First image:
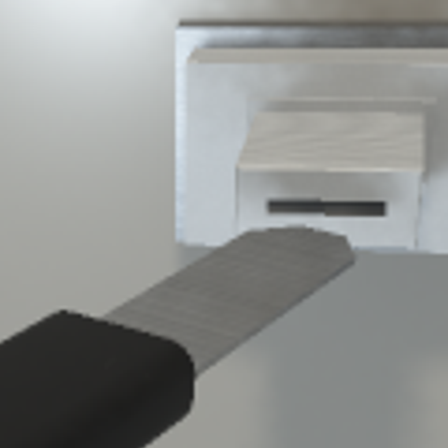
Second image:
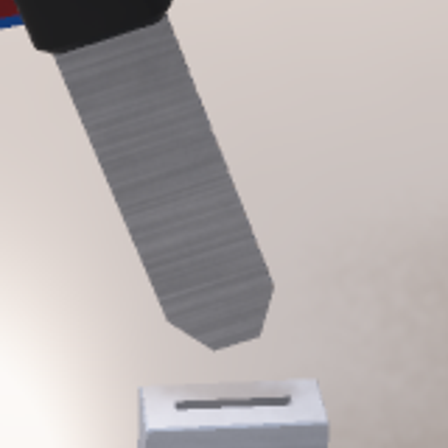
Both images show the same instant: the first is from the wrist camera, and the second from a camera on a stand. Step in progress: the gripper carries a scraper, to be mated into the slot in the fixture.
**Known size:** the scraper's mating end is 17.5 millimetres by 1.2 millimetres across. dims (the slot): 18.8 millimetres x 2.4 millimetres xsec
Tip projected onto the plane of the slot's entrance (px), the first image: (326, 209)
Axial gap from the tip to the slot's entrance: 11.6 mm
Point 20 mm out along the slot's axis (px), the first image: (318, 249)
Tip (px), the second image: (236, 343)
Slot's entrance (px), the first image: (326, 208)

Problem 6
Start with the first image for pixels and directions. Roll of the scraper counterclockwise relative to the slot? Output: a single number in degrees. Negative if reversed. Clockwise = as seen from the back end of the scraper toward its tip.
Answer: -4

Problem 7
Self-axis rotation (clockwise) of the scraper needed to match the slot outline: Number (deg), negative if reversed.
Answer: -4
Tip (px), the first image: (322, 232)
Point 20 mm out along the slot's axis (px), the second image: (238, 297)
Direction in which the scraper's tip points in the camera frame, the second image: [0.29, 0.78, 0.56]
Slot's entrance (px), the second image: (233, 403)
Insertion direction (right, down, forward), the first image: [0.21, -0.49, 0.85]

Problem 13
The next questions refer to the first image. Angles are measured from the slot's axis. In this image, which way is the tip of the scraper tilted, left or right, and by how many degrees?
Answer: Right, 21 degrees

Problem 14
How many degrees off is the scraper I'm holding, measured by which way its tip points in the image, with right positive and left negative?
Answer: 21°
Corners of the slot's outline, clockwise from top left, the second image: (174, 401), (290, 396), (292, 405), (175, 410)
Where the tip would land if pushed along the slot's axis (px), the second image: (234, 403)
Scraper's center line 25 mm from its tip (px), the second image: (184, 214)
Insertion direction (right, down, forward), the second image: [-0.06, 0.83, 0.55]
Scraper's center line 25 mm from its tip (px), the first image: (248, 280)
